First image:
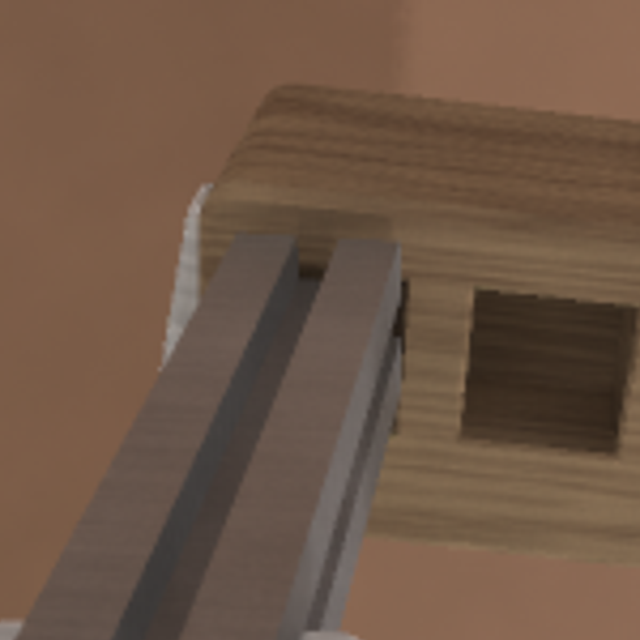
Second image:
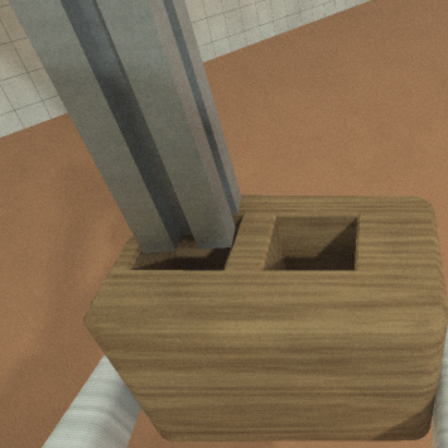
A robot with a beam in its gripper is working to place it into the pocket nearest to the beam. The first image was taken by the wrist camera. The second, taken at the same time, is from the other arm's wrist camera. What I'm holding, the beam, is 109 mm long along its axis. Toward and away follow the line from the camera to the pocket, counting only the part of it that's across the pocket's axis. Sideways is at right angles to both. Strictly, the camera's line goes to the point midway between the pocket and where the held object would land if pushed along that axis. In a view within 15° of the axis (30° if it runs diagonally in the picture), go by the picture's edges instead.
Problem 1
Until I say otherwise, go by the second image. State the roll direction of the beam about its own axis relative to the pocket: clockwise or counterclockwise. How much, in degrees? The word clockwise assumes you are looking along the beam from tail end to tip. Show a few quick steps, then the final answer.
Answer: Across its tip, its midline runs from (153, 225) to (236, 220)
Matched to the pocket, that would run from (154, 223) to (236, 222)
So it's rolled about 4° counterclockwise
Final answer: 4 deg counterclockwise
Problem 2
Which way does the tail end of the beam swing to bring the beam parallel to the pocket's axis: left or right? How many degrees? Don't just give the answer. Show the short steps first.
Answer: Tip at (195, 223)
30 mm back along its center line: (147, 101)
If it were straight, that would be at (152, 100)
The difference has a component of 6.1 px left
At about 5.41 px/mm, that's 6.1 / 5.41 = 1.1 mm
Its tail end leans asin(1.1 / 30) = 2° that way, so its tip points right
Final answer: 2 deg right
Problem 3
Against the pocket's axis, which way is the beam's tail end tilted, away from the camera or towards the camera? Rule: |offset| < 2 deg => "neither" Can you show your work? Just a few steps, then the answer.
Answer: If it were straight, the beam would be seen about 56° from end-on
It's seen about 55° from end-on
Its tail end leans 56 - 55 = 1° towards the camera, so its tip points away from the camera
Final answer: neither
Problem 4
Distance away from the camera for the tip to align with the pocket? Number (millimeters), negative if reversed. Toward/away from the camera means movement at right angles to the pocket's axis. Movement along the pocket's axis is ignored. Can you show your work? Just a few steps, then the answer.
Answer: The second image: tip at (195, 223), pocket at (189, 239)
The first image: tip at (321, 313), pocket at (317, 350)
Let g be the gap along the axis, d the offset away from the second image's camera, and s the offset to the right in the second image
s ≈ 2.6 mm
In the second image it looks 3.3 mm out along the axis: 0.81 g + 0.58 d - 0.01 s = 3.3
In the first image it looks -4.5 mm out along the axis: 0.42 g - 0.7 d - 0.58 s = -4.5
Solving: g = 0.7 mm, d = 4.7 mm
Final answer: -4.7
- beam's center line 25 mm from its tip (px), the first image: (286, 404)
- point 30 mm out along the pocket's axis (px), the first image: (283, 459)
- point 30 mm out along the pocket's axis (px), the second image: (143, 115)
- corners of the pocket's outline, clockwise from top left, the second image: (159, 213), (241, 213), (222, 268), (129, 268)
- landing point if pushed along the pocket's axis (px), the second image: (196, 225)
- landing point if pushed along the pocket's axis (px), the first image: (321, 311)
